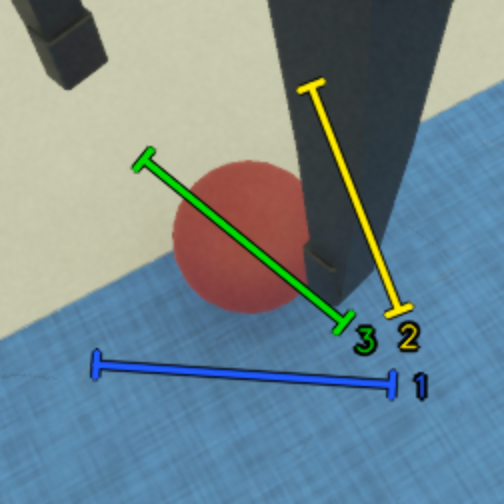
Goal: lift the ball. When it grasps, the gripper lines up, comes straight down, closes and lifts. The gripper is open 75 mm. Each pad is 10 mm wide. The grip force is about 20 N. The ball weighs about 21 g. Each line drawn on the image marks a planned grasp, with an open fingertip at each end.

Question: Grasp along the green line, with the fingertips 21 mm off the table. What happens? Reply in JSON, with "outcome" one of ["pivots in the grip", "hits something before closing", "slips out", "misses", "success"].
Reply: {"outcome": "success"}
